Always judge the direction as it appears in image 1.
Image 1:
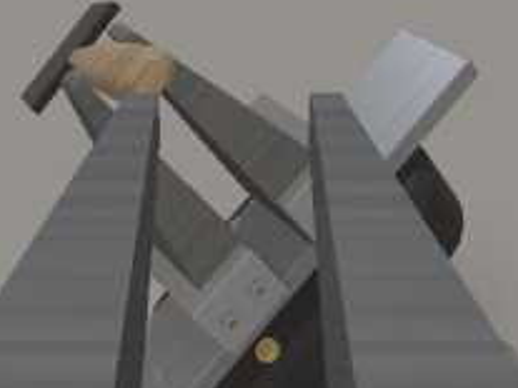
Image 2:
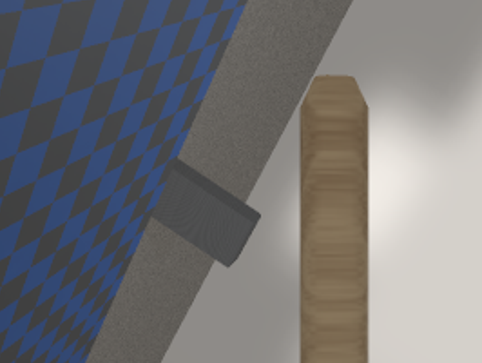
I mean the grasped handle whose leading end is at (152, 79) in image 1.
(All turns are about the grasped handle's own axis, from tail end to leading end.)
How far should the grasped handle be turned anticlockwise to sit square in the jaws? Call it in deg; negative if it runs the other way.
-6.7
